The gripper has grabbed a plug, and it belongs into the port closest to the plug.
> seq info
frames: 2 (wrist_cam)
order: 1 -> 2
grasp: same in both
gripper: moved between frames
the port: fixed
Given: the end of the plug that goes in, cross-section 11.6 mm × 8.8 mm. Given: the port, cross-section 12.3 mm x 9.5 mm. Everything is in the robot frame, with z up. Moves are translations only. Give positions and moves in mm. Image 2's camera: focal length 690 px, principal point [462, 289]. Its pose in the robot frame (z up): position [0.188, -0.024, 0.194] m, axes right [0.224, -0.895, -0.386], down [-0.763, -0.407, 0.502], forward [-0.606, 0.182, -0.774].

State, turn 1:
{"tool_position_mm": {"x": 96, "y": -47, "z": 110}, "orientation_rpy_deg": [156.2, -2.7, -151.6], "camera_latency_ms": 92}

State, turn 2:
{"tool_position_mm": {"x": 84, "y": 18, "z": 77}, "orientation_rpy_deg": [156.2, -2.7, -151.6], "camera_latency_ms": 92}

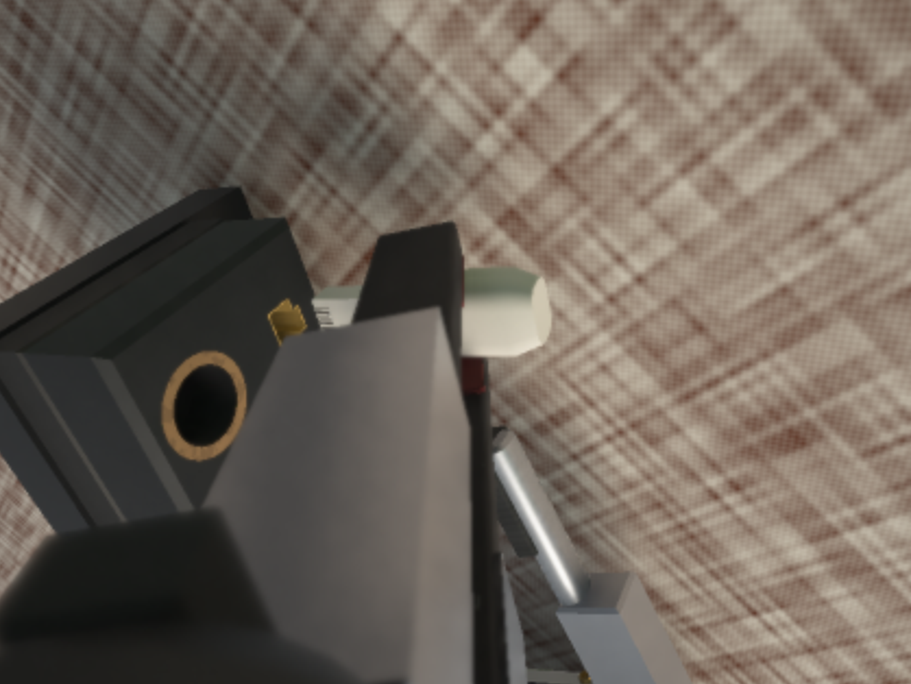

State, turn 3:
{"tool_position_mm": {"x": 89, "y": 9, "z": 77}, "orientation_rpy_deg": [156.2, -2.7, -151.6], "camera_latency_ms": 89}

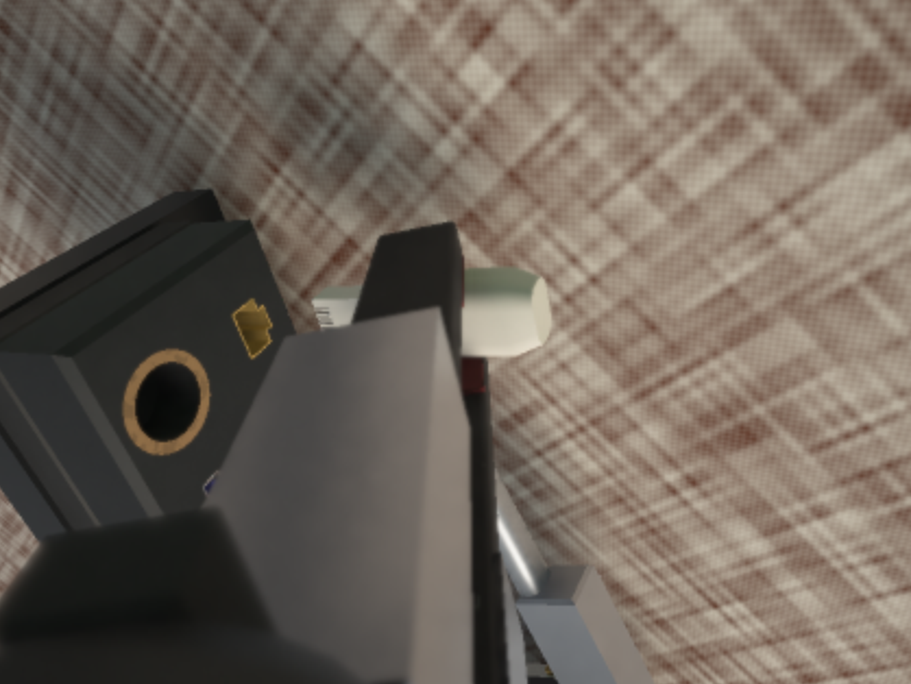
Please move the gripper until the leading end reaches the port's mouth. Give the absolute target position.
{"x": 77, "y": 26, "z": 81}

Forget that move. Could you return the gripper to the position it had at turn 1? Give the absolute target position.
{"x": 96, "y": -47, "z": 110}
